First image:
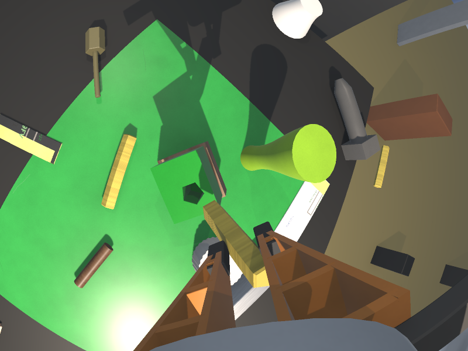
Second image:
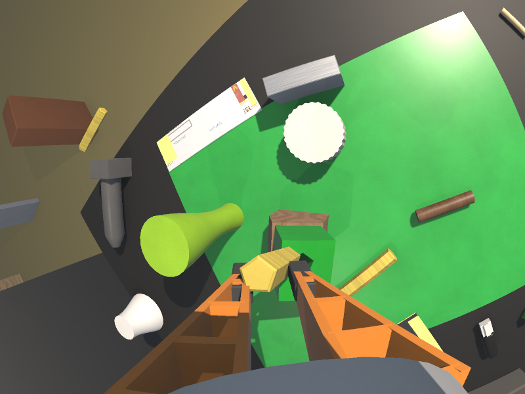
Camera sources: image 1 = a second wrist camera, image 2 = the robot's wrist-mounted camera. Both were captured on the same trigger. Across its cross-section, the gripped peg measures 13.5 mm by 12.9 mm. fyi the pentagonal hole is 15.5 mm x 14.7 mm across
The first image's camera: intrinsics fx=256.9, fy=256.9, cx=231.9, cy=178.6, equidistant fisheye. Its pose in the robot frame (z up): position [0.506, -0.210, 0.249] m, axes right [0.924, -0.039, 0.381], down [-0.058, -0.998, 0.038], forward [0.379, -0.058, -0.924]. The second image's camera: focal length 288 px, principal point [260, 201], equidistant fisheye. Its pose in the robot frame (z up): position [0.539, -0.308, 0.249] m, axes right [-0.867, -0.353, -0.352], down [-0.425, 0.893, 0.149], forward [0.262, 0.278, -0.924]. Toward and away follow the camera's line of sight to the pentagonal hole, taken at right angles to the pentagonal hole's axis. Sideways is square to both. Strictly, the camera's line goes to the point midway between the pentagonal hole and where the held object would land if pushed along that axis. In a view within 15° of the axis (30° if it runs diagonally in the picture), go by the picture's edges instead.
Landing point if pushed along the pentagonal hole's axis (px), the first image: [214, 202]
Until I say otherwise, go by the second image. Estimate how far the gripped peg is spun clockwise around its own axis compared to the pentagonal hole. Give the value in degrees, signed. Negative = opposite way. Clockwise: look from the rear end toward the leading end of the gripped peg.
-3
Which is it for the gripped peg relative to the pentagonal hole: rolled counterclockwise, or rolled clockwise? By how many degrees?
Counterclockwise, 3°
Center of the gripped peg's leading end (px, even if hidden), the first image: [211, 209]
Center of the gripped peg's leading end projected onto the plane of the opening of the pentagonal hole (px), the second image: [284, 249]
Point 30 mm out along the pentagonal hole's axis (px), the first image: [183, 206]
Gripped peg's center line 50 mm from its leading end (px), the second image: [269, 269]
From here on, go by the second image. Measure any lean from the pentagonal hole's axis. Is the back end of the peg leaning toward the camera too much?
Yes
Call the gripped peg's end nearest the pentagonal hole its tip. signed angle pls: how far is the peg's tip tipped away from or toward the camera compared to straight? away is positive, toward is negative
+23°
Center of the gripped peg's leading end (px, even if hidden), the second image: [289, 258]
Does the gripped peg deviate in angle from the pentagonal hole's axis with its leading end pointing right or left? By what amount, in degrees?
Right, 10°
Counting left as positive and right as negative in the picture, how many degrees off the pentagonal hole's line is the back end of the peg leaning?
10°
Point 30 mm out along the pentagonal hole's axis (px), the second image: [312, 285]
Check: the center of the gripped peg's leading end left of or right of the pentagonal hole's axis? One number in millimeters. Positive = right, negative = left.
-5.2
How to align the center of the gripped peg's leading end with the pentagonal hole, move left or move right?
Right
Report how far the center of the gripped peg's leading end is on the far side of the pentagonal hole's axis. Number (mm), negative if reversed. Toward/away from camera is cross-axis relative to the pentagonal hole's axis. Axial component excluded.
-15.3
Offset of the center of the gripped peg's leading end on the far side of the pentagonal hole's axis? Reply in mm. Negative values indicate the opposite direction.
-15.3
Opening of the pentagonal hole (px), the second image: [301, 264]
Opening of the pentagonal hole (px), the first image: [192, 193]
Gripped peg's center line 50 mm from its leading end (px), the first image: [246, 253]
